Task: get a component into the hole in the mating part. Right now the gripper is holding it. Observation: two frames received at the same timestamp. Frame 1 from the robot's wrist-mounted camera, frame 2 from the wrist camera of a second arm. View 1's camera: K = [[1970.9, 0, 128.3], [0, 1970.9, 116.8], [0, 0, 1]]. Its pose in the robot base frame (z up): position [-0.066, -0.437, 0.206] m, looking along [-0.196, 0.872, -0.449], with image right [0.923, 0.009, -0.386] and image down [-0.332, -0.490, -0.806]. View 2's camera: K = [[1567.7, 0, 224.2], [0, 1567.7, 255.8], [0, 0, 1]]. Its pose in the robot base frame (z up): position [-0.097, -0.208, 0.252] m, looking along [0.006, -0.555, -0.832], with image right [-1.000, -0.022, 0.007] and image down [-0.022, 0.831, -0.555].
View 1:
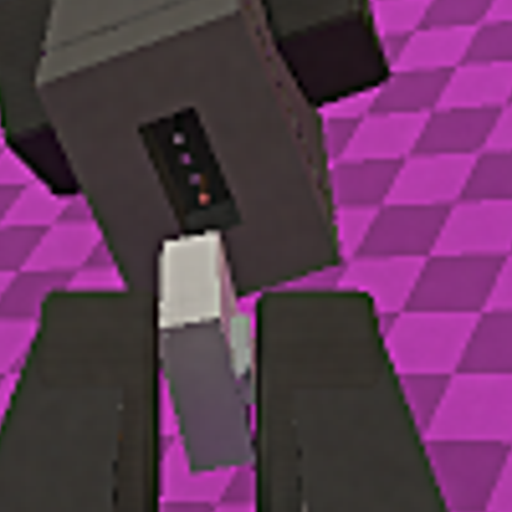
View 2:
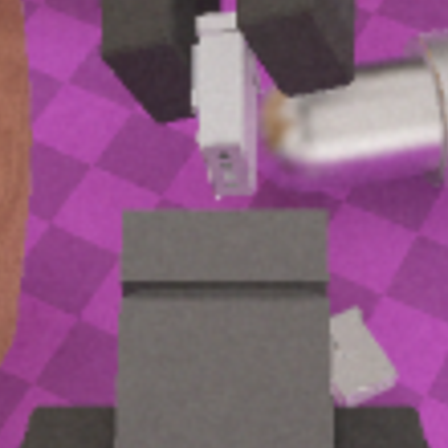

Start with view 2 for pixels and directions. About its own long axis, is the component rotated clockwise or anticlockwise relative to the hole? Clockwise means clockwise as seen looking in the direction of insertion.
Clockwise

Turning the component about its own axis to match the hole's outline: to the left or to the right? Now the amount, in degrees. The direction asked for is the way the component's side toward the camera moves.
9° right

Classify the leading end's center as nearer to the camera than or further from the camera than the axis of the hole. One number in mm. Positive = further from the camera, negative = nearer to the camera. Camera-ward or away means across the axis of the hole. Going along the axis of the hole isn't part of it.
4.6

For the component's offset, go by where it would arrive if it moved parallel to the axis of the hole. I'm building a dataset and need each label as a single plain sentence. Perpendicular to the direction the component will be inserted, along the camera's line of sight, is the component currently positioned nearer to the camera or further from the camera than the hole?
It is positioned further from the camera.

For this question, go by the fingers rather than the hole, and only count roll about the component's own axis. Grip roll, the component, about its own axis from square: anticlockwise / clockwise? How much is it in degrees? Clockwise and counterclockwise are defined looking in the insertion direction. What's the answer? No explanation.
13° anticlockwise
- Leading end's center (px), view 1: (206,295)
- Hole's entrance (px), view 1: (190,176)
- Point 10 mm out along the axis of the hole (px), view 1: (189,225)
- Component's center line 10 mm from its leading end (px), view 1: (205,358)
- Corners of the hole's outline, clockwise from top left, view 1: (136,127), (194,106), (244,224), (187,244)
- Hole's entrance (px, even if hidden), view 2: (224,269)
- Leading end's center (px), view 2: (228,171)
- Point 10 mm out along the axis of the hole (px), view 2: (224,179)
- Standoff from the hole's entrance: 13.6 mm
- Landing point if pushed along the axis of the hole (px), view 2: (228,289)
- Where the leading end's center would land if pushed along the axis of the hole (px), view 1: (206,223)
